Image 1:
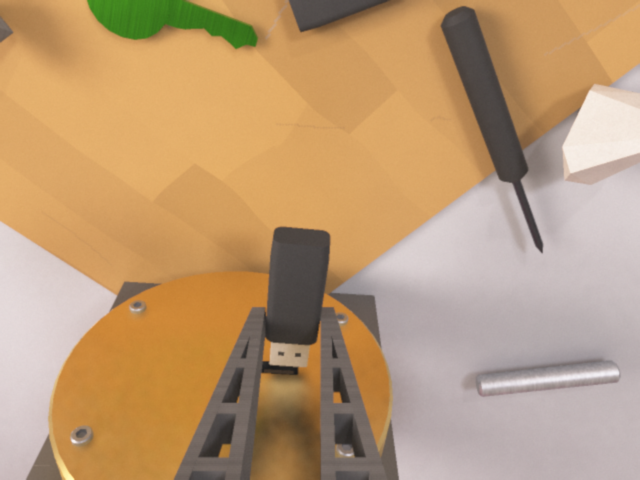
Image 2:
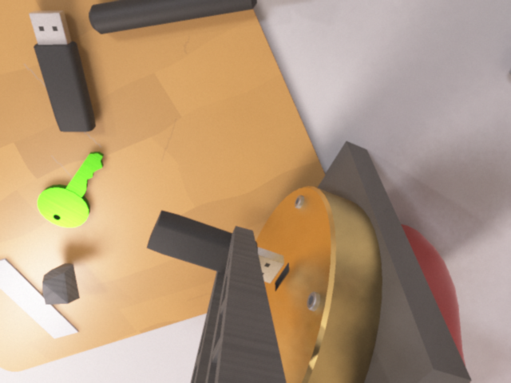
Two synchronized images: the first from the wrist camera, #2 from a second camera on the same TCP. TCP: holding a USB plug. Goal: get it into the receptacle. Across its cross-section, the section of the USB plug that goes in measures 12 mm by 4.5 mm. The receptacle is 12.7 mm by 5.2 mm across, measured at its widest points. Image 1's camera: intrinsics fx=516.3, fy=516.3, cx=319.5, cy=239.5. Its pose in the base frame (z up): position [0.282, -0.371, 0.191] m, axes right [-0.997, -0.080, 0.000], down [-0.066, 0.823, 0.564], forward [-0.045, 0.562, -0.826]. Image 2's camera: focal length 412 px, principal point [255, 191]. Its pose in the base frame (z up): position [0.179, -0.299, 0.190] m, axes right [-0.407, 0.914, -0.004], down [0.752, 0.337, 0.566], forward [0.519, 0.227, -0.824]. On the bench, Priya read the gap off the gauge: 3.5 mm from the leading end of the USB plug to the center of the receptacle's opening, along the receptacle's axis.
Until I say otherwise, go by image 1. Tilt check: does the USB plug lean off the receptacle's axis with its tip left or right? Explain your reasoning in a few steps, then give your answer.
Tip at [288, 360]
30 mm back along its center line: [296, 291]
If it were straight, that would be at [293, 289]
The difference has a component of 2.8 px right
At about 3.46 px/mm, that's 2.8 / 3.46 = 0.8 mm
Its rear end leans asin(0.8 / 30) = 2° that way, so its tip points left
Answer: Left
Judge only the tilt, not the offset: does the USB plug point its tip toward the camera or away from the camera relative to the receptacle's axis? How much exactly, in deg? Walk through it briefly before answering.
Tip at [288, 360]
30 mm back along its center line: [296, 291]
If it were straight, that would be at [293, 289]
The difference has a component of 1.8 px toward the camera
At about 2.23 px/mm, that's 1.8 / 2.23 = 0.8 mm
Its rear end leans asin(0.8 / 30) = 2° that way, so its tip points away from the camera
Answer: Away, 2 degrees
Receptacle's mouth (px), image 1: [279, 367]
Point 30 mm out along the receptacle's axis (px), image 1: [282, 297]
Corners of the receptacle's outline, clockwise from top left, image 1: [260, 360], [298, 362], [298, 375], [258, 373]
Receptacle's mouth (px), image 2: [281, 277]
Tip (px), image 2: [277, 269]
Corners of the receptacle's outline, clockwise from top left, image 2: [288, 261], [289, 271], [275, 292], [274, 282]
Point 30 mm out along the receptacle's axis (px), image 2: [210, 254]
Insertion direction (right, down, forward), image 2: [0.91, 0.34, 0.23]
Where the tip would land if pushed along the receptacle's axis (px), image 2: [285, 272]
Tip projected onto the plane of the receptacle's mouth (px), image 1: [288, 368]
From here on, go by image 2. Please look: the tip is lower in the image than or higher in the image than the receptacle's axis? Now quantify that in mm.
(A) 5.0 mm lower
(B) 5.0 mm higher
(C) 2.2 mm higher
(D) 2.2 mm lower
C
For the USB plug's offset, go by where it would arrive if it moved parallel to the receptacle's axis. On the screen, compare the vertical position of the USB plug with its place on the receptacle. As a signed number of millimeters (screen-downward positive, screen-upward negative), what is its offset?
-2.2 mm
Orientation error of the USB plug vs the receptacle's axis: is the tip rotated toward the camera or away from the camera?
Away
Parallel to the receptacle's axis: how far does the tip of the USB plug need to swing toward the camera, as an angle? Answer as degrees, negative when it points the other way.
2
